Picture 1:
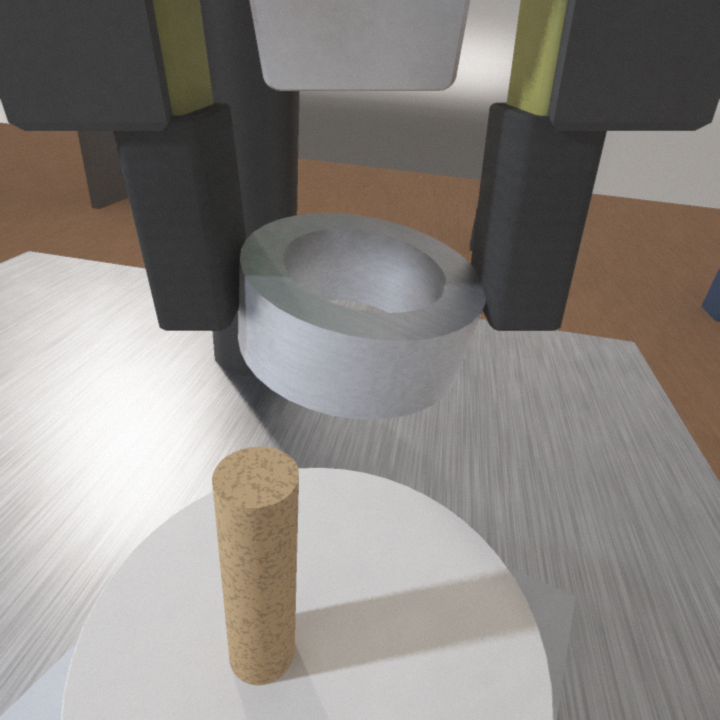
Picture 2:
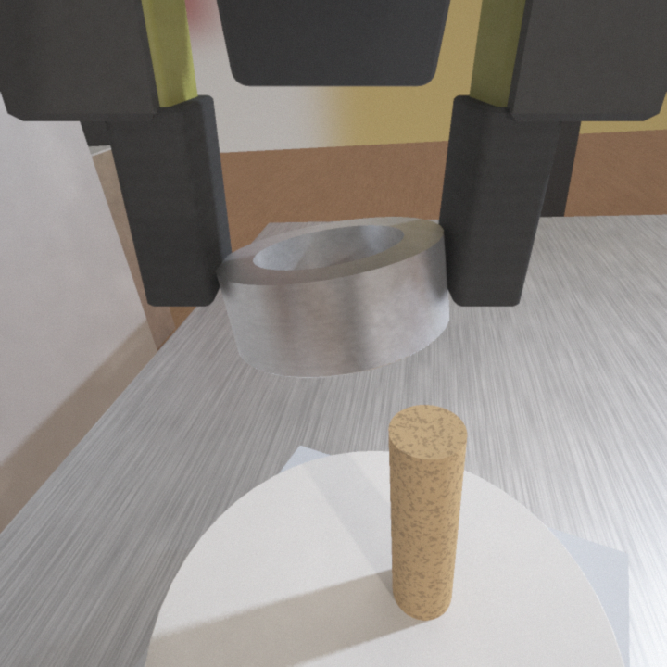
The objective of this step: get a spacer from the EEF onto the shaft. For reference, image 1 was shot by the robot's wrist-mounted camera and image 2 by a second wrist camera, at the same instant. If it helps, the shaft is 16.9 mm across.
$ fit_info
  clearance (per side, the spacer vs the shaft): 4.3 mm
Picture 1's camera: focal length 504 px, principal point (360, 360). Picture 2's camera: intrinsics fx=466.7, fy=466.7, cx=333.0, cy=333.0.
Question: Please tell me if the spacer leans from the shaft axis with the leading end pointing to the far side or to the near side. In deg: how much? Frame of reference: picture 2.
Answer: near side, 7°
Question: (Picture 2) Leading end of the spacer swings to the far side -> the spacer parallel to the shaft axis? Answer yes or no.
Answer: yes
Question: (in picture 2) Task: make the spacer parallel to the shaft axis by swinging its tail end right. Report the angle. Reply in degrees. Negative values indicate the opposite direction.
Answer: 6
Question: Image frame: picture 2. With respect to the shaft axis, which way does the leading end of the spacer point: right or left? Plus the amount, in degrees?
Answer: right, 6°
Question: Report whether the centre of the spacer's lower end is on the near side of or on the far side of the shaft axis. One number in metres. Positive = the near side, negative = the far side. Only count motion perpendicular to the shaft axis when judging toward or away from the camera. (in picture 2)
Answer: 0.0043
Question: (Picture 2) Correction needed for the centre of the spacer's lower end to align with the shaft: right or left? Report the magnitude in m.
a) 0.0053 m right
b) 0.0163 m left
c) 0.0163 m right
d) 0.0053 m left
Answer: c
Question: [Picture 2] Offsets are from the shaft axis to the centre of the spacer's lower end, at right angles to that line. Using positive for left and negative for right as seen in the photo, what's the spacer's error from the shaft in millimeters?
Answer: +16.3 mm
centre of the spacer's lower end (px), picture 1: (351, 340)
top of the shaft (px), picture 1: (256, 475)
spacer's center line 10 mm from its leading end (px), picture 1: (361, 291)
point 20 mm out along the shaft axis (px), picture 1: (253, 392)
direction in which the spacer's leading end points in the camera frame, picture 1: [-0.17, 0.77, 0.62]
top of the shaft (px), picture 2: (427, 430)
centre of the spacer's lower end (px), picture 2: (341, 324)
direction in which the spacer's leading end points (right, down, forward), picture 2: [0.17, 0.90, 0.41]
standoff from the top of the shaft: 0.0302 m
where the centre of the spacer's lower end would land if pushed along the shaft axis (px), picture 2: (351, 444)
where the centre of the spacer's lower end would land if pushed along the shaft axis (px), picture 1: (340, 470)
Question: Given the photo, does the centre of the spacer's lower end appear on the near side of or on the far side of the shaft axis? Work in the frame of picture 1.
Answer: far side
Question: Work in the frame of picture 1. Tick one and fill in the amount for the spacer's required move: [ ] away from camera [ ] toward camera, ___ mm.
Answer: Toward camera, 1.5 mm
